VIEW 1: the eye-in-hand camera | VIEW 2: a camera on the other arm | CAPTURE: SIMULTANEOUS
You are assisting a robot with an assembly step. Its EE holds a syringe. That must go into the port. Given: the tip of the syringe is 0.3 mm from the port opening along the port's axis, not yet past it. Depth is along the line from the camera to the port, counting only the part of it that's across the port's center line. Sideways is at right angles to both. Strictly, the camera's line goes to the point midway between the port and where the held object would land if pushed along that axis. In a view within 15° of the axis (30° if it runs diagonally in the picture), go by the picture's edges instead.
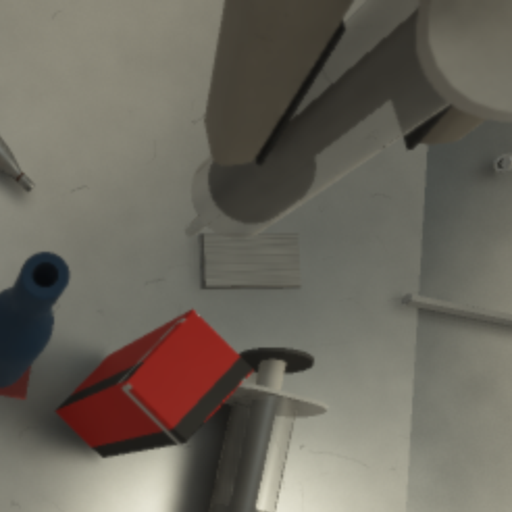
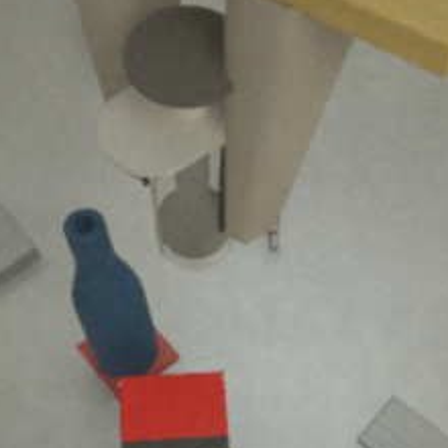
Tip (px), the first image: [190, 230]
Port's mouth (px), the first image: [45, 274]
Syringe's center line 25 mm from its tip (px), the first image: [266, 168]
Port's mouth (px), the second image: [83, 224]
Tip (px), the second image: [197, 267]
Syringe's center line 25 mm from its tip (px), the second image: [194, 218]
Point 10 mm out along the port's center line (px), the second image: [76, 202]
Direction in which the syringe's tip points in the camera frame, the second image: [-0.01, 0.40, 0.92]
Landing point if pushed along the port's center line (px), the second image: [197, 268]
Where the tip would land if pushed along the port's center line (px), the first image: [189, 231]
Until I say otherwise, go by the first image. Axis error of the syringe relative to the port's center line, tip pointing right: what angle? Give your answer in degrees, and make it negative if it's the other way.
-5
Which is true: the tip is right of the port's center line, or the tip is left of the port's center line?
Right
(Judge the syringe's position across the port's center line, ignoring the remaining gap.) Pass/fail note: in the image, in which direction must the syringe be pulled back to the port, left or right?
Left
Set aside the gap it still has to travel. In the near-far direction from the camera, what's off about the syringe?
It's too far from the camera.
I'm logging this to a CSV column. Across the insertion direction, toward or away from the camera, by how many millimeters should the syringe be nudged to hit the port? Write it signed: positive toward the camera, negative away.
29
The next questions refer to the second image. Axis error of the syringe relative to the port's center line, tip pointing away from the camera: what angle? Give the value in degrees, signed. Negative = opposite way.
5
